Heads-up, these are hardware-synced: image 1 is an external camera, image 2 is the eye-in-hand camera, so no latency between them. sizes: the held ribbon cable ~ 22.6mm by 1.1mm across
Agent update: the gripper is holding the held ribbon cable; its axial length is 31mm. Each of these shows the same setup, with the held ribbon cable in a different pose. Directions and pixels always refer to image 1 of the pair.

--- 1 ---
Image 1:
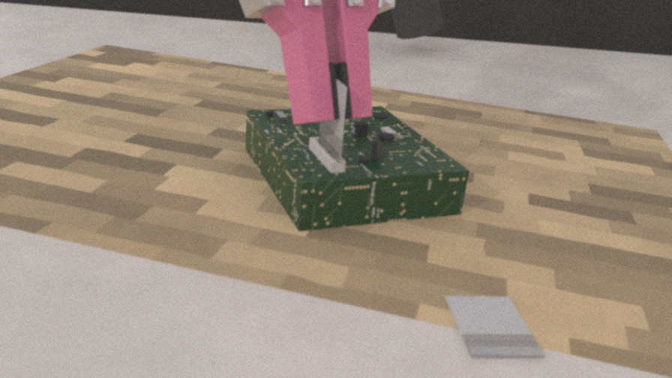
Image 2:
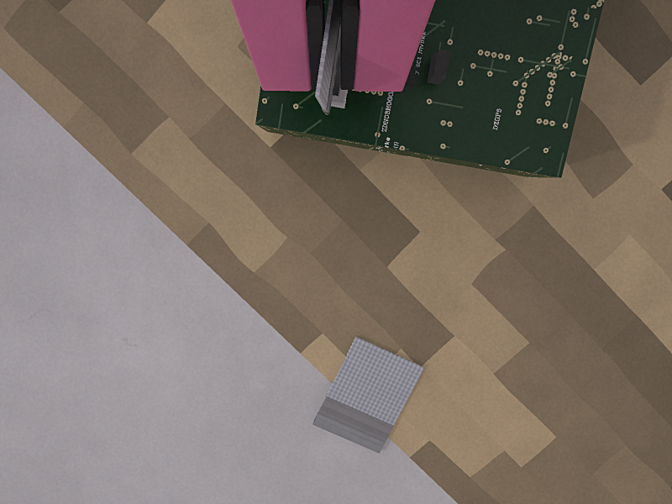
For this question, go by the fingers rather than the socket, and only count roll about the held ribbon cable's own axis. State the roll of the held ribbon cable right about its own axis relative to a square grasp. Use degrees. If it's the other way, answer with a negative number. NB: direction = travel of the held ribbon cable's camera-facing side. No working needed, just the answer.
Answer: -9

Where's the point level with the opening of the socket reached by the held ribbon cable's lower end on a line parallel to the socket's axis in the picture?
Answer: [329, 152]

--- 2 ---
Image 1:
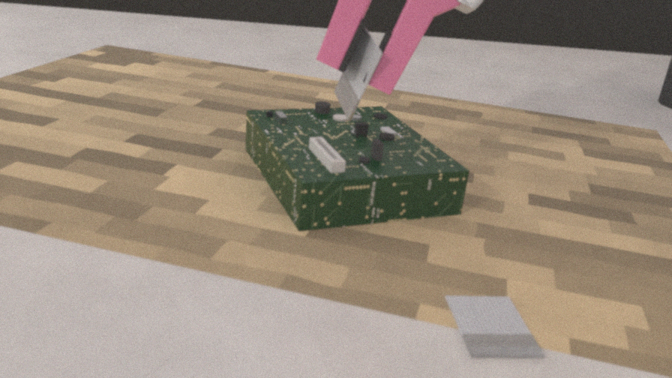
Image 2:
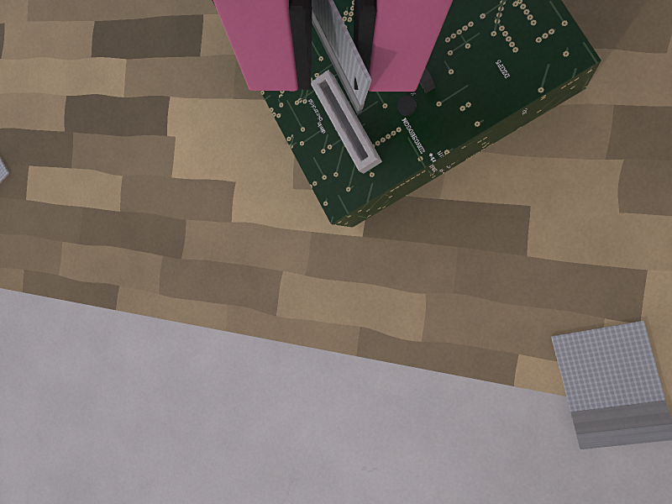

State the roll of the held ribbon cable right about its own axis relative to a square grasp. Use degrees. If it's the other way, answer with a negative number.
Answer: +27

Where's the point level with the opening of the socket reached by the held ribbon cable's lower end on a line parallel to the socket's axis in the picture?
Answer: [338, 143]
